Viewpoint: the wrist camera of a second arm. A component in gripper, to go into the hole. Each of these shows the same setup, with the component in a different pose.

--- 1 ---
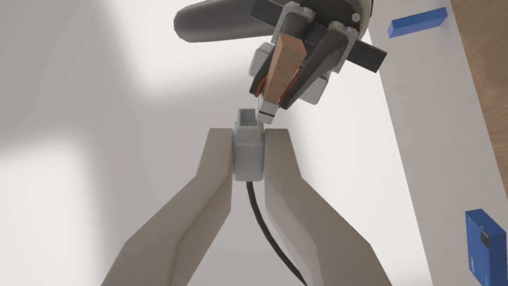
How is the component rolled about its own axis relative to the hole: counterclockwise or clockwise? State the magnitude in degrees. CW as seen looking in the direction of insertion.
0.1° counterclockwise
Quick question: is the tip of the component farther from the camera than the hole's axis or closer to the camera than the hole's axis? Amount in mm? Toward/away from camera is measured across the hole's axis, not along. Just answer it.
0.1 mm farther
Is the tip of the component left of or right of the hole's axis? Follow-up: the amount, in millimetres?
5.0 mm right
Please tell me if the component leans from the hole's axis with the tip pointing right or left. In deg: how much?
18.6° left
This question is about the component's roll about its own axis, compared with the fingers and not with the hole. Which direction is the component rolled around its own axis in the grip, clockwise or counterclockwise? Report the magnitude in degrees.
18.7° counterclockwise
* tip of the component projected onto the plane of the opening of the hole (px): [262, 117]

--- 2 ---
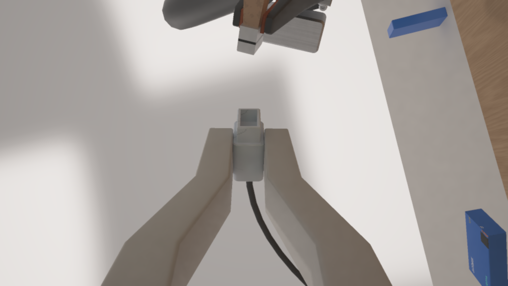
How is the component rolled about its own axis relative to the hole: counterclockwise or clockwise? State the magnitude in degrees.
14.5° clockwise
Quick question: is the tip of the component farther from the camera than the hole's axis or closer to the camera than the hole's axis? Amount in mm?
1.5 mm farther
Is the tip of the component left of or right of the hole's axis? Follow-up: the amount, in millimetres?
0.1 mm right
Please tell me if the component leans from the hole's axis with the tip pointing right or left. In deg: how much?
8.1° left
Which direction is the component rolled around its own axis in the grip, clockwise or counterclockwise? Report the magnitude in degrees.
0.0°
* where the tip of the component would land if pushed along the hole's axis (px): [249, 115]

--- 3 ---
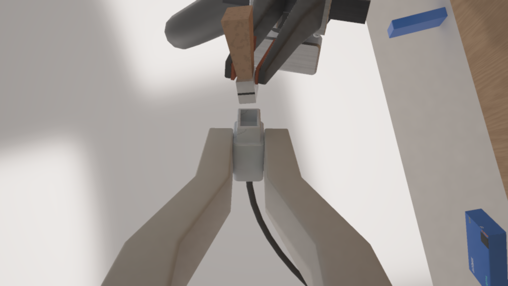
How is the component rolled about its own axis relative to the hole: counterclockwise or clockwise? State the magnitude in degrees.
5.5° clockwise
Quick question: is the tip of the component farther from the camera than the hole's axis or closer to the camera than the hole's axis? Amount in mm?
1.5 mm closer
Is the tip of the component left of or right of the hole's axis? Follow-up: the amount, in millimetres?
0.2 mm right
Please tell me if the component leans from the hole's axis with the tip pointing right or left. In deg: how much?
7.8° right
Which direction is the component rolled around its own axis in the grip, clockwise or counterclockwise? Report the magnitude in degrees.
8.8° counterclockwise
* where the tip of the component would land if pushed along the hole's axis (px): [249, 119]

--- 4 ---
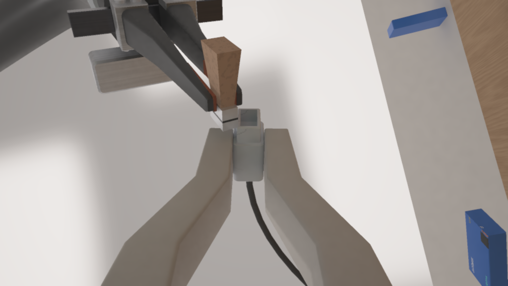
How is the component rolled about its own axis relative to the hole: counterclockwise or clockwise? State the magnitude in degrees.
27.0° counterclockwise
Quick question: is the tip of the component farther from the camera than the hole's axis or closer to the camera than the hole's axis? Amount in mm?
3.5 mm closer
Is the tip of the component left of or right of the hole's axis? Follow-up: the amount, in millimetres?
9.1 mm left
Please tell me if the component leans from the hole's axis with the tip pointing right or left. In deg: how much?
0.3° right
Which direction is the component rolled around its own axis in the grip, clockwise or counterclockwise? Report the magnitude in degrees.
2.1° counterclockwise
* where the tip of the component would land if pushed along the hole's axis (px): [224, 122]

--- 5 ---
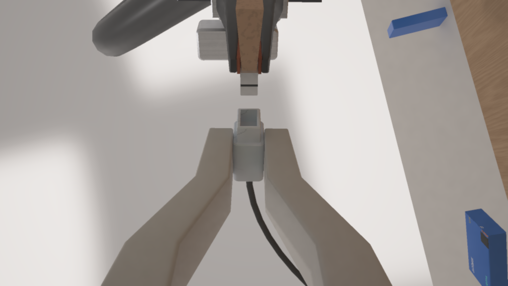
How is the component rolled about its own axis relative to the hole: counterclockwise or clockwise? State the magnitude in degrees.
0.0°
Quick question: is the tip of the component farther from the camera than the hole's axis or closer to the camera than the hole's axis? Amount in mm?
0.0 mm
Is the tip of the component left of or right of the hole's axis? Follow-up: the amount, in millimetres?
0.0 mm
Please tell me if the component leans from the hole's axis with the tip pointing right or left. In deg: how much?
0.0°
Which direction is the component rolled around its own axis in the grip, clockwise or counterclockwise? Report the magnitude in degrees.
0.0°
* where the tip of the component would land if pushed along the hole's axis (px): [248, 117]

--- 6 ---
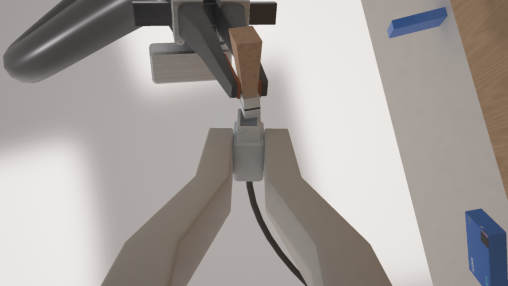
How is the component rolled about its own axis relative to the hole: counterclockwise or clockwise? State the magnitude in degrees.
13.0° counterclockwise
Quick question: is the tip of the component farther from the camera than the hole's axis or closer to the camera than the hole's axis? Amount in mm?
1.6 mm farther
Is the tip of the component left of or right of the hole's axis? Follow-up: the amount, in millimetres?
0.1 mm right
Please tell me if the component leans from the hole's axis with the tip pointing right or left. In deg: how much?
3.2° right
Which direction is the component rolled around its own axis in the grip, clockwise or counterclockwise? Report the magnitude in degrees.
0.3° counterclockwise
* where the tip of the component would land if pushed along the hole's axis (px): [249, 115]

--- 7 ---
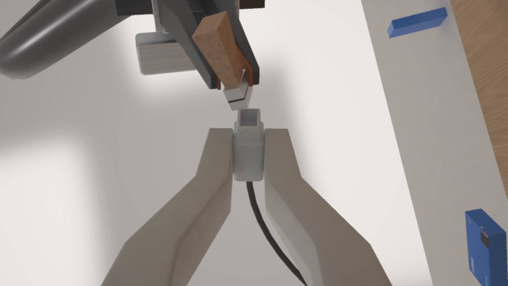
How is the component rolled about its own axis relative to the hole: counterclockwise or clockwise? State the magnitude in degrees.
10.3° clockwise
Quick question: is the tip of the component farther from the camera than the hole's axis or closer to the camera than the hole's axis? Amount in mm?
3.5 mm closer
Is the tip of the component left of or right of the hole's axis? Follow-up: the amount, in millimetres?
2.0 mm left
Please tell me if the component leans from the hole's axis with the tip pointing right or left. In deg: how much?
20.4° right
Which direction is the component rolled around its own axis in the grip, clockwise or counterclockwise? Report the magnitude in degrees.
24.9° clockwise
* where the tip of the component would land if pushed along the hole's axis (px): [243, 122]

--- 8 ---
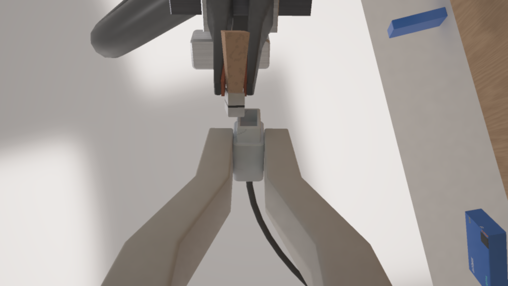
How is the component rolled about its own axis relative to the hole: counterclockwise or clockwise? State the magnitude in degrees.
9.4° counterclockwise
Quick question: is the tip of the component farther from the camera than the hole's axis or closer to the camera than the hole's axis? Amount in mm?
0.2 mm farther
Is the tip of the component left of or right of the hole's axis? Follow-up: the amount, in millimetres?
5.4 mm left
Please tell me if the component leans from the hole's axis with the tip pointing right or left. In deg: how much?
1.0° left
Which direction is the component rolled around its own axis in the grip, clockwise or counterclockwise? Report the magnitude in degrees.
9.5° counterclockwise
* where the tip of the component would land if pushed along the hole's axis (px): [234, 117]
